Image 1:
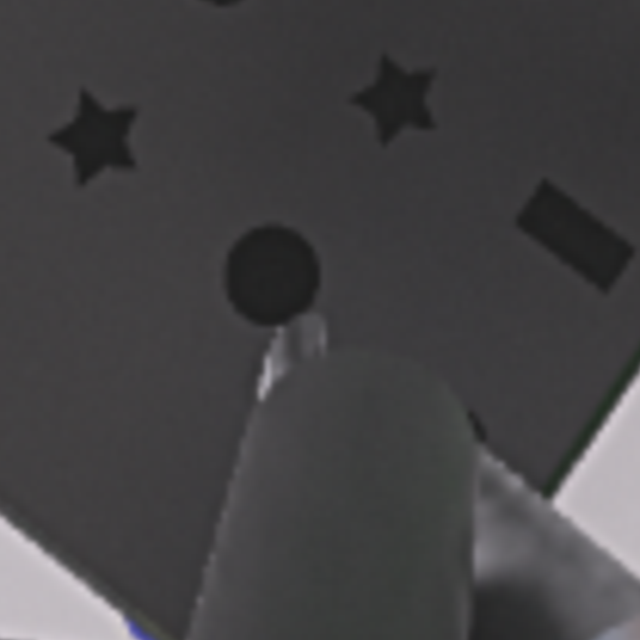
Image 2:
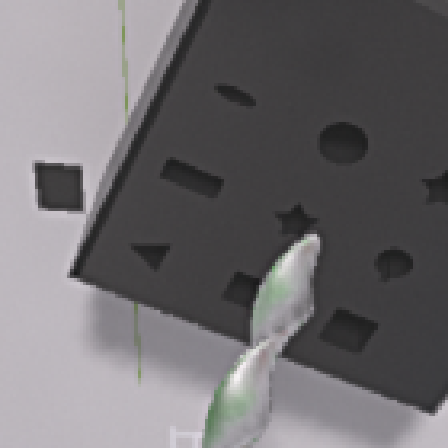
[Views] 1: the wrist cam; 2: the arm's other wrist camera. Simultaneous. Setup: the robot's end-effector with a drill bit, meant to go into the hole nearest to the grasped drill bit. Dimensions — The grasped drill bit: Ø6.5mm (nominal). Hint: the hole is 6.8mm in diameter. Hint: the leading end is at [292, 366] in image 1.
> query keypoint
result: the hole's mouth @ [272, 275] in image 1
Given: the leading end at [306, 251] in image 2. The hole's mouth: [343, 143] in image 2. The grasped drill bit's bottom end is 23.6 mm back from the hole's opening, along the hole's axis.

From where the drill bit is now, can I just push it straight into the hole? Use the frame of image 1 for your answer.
Not yet. Swing the drill bit's rear end 14° left and 5° down in the image, pivoting on its leading end. Shift the drill bit 3.5 mm left. Then slide it straight in.
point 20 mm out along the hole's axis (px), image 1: [240, 347]
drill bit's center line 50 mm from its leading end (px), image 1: [486, 563]
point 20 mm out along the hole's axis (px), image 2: [337, 231]
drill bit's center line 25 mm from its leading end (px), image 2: [239, 414]
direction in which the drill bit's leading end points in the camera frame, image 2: [0.20, -0.68, 0.70]
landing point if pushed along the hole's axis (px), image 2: [316, 145]
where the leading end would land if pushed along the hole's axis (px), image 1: [322, 279]

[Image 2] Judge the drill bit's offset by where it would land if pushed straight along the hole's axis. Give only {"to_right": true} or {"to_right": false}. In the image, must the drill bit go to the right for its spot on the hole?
{"to_right": true}

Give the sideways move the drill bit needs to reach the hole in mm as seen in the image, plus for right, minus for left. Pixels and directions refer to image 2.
+3.5 mm

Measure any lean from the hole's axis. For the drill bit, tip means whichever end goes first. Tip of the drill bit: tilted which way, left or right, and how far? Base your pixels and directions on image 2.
12° to the right

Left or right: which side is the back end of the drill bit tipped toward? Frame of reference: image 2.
Left
